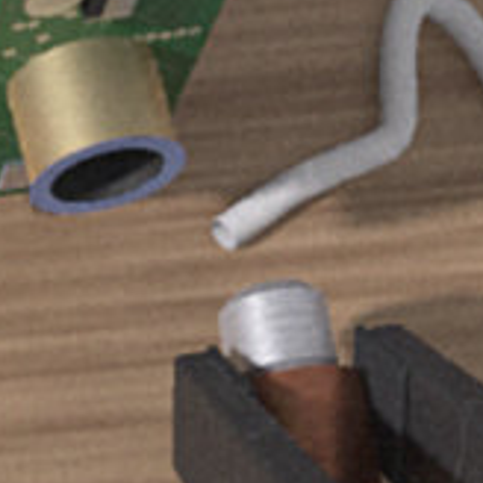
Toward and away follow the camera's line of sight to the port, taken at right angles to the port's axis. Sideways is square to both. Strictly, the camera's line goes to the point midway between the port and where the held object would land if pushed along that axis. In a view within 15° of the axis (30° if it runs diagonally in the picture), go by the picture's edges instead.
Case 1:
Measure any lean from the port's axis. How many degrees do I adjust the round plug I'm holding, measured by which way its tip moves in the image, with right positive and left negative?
-4°
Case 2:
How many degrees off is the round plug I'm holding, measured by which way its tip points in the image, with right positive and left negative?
4°
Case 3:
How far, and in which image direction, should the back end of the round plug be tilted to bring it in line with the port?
4° to the right
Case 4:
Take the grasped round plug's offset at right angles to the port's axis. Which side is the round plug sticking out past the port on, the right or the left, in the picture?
right
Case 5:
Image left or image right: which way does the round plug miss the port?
Image right
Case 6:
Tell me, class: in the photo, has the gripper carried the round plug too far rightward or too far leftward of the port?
It has carried it too far rightward.
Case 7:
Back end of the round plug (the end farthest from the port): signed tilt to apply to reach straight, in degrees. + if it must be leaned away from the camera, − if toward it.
-4°
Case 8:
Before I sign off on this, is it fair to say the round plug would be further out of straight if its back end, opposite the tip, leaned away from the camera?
Yes
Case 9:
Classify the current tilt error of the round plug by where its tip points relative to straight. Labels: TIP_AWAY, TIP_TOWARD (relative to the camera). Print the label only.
TIP_TOWARD
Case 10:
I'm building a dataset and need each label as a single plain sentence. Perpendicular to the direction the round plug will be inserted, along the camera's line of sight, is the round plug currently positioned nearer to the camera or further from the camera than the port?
It is positioned further from the camera.
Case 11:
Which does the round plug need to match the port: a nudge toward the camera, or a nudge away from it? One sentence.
It needs a nudge toward the camera.
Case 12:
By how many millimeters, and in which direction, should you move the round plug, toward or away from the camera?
34.8 mm toward the camera
